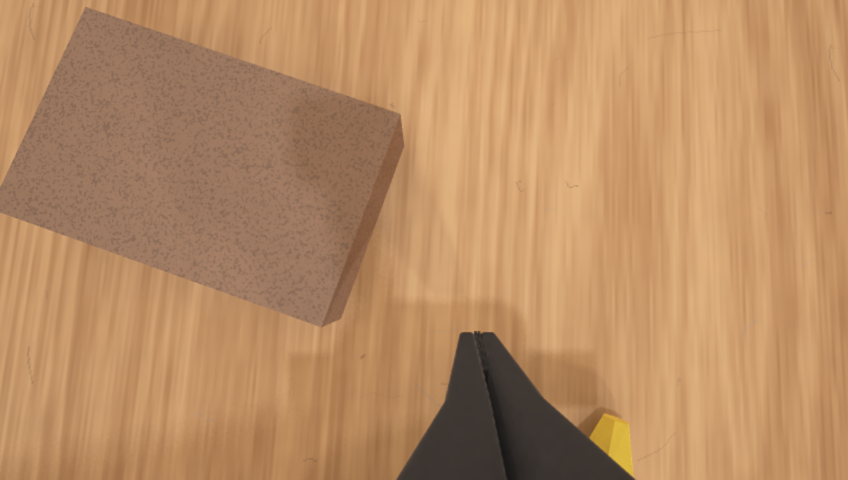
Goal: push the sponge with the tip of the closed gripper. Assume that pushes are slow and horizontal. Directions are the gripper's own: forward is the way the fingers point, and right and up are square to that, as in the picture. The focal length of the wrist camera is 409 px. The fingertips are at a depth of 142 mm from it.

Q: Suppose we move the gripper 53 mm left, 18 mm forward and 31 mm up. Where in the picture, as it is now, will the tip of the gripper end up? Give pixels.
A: [327, 240]

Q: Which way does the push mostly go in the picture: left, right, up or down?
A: left

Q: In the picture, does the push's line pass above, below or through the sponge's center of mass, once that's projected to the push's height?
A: Through it

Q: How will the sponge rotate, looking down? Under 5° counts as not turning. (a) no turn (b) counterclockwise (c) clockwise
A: a
